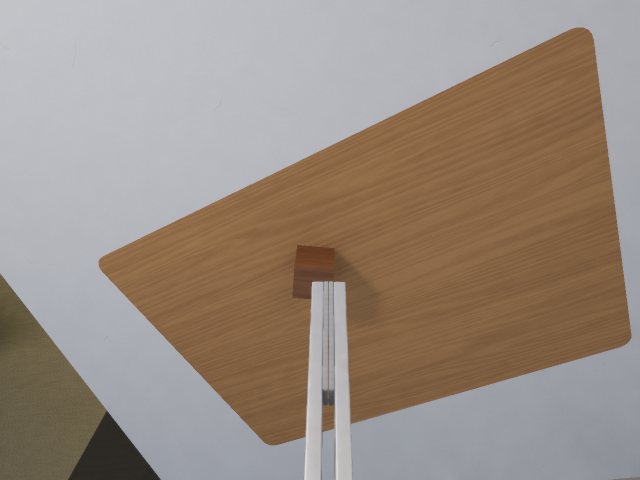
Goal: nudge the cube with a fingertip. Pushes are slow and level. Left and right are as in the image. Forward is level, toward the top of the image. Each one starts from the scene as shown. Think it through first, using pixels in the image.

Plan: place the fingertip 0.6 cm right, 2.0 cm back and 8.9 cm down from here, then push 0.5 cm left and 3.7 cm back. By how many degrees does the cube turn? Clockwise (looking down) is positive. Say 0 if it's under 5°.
Center of mass: [313, 272]
Path: [337, 226] to [329, 275]
Looking along the push, its line passes 1.0 cm left of the center of mass.
Pushing on the left turns it clockwise.
Answer: 27

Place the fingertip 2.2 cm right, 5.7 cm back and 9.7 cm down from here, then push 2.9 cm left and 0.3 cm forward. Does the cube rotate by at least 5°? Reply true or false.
Center of mass: [313, 272]
Path: [360, 269] to [317, 265]
Looking along the push, its line passes 0.6 cm right of the center of mass.
Pushing on the right turns it counterclockwise.
Answer: true
